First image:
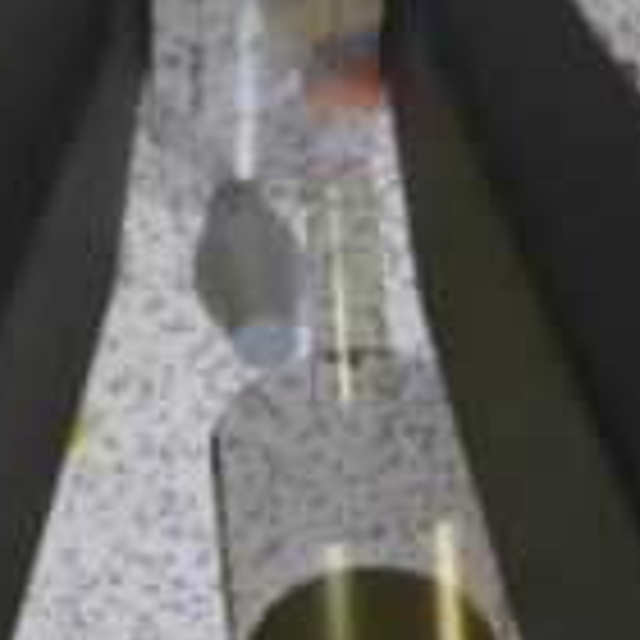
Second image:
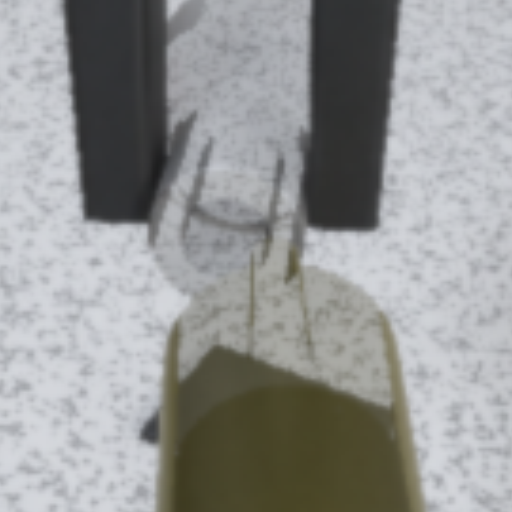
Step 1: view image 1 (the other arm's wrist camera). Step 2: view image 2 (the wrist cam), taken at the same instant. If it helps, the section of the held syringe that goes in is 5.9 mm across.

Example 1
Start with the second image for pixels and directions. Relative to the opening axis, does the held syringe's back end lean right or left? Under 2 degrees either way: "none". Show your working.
Tip at [274, 257]
30 mm back along its center line: [283, 414]
If it were straight, that would be at [250, 411]
The difference has a component of 33.8 px right
At about 11.71 px/mm, that's 33.8 / 11.71 = 2.9 mm
Its back end leans asin(2.9 / 30) = 6° that way, so its tip points left
Answer: Right
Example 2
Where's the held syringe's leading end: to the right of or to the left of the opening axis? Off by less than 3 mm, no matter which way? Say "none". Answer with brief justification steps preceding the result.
Tip at [274, 257], opening at [225, 239]
Gap along the axis ≈ 3.2 mm
Pushed straight in, it lands at [277, 244]
Its miss has a component of 51.5 px right
Scale that way ≈ 9.85 px/mm
Offset = 51.5 / 9.85 = 5.2 mm
Answer: Right
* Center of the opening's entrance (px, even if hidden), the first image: [262, 121]
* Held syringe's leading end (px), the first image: [337, 162]
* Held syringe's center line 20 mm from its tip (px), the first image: [354, 412]
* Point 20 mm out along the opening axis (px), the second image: [205, 332]
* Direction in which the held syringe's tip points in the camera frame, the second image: [0.04, -0.39, 0.92]
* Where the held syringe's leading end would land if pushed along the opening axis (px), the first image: [339, 120]
